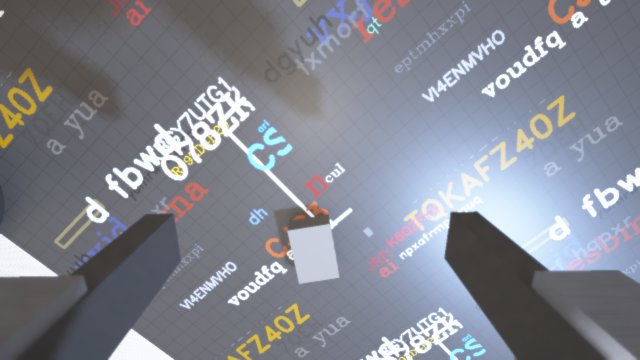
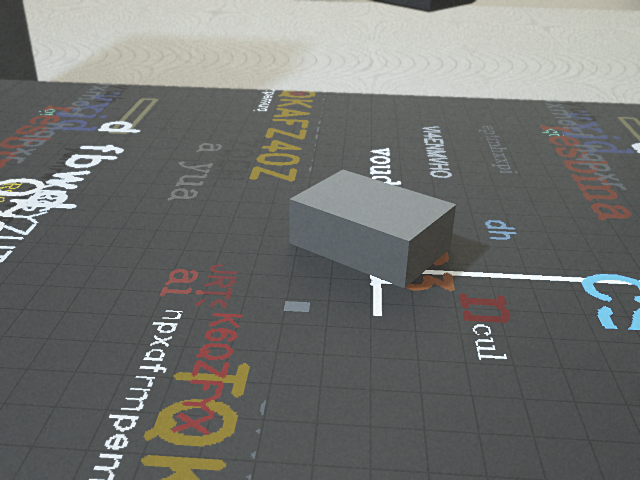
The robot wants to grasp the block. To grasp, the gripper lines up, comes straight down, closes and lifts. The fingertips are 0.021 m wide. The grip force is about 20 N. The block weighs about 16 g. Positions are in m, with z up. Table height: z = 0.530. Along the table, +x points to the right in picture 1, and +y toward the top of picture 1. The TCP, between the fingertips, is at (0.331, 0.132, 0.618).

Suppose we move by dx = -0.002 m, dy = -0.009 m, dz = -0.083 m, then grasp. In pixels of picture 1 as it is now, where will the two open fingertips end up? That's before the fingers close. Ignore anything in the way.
(228, 189) and (391, 188)

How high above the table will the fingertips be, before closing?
0.005 m

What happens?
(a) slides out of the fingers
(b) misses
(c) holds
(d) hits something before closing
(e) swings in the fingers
b
